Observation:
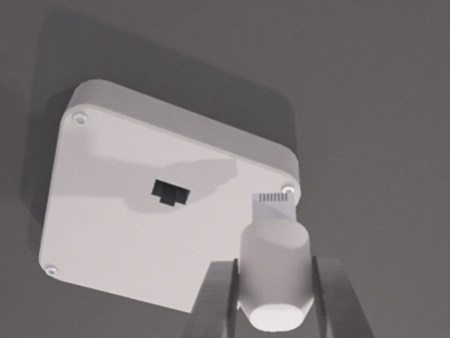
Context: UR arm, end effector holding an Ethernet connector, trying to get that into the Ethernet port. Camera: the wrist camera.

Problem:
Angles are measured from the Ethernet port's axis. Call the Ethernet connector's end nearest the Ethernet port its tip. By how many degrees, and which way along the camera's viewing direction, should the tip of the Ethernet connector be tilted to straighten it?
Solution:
2° away from the camera

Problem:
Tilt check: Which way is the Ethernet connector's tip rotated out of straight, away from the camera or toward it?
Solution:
The tip is rotated 2° toward the camera.

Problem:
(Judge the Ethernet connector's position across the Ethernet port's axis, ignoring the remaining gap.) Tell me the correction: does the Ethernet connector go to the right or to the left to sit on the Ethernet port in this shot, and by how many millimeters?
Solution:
To the left, 31 millimeters

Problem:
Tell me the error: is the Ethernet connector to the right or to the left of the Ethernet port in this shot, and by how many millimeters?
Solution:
To the right, 31 millimeters

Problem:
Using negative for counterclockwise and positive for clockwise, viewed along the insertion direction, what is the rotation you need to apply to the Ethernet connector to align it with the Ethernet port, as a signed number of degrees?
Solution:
+24°

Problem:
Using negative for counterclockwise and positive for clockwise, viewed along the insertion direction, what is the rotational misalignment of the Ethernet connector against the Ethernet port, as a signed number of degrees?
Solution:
-24°

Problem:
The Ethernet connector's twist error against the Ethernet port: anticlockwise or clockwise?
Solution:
The twist error is anticlockwise.

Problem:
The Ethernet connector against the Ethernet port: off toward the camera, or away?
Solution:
toward the camera

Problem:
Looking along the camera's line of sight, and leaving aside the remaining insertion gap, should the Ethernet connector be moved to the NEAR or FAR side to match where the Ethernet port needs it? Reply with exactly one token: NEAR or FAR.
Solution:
FAR

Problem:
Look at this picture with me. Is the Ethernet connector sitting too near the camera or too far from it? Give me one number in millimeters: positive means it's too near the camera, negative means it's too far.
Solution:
+22 mm
